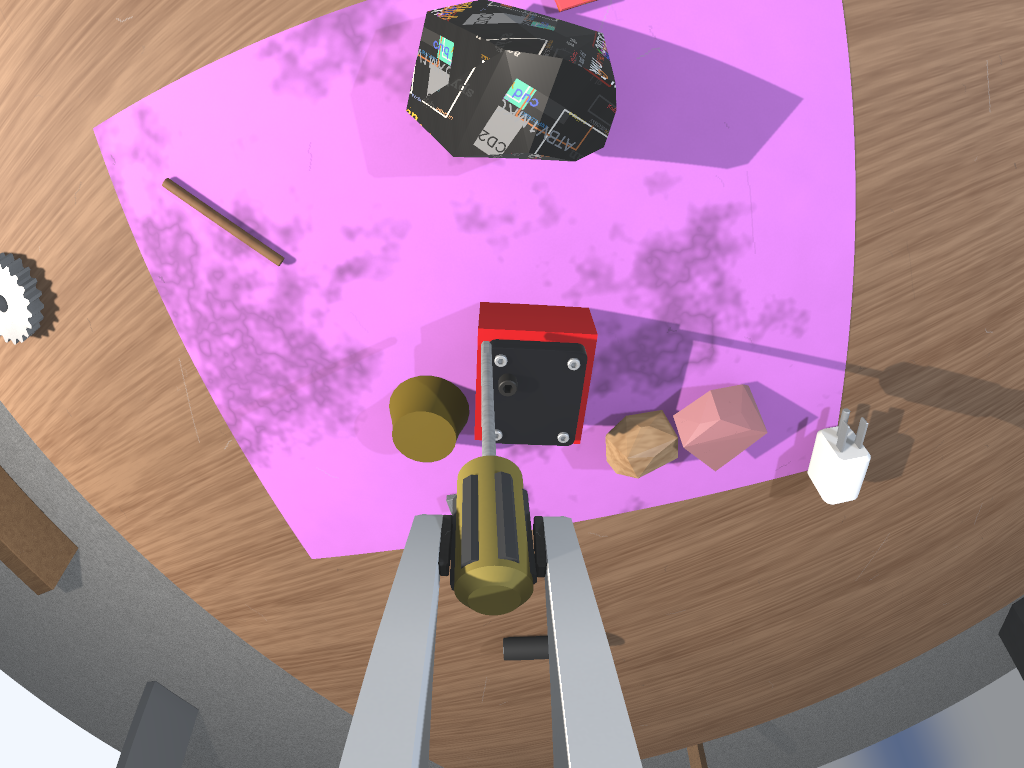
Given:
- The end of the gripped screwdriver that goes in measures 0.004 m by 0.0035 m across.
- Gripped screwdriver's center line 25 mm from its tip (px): (486, 379)
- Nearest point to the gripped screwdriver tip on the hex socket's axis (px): (508, 391)
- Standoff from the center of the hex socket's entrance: 1.8 mm
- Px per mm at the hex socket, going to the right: 2.5
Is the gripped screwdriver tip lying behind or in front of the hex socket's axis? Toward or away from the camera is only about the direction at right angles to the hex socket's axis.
In front
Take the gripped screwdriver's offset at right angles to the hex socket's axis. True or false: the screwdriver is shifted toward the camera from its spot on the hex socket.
True
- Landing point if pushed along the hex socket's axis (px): (486, 342)
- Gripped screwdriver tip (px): (486, 344)
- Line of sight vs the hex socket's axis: 33°
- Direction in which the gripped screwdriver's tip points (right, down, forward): [-0.05, -0.54, 0.84]
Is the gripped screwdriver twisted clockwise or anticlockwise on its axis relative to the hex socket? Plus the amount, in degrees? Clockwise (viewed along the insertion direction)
Can't tell exactly from this view: probably between 4° clockwise and 24° anticlockwise. I'd look again from closer, or from another side.
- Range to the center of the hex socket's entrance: 22.6 cm
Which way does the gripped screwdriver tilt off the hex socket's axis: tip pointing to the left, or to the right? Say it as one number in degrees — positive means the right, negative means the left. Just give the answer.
-2
